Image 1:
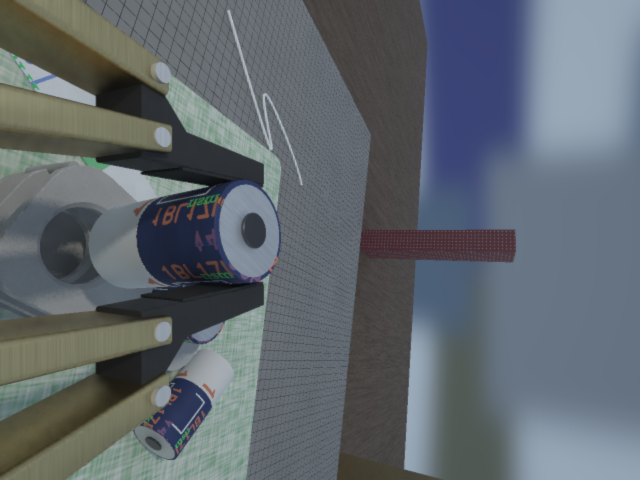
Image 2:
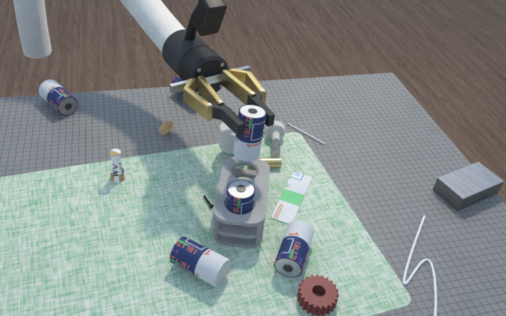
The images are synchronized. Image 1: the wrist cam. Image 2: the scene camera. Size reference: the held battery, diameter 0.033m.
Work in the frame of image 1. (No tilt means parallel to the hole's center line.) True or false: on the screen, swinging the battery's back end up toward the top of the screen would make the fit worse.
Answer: True
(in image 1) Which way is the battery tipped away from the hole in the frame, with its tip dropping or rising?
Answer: dropping
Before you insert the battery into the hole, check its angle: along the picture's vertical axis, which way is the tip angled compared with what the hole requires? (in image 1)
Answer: Down
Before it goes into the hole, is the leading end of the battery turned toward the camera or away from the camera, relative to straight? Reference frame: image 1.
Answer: away
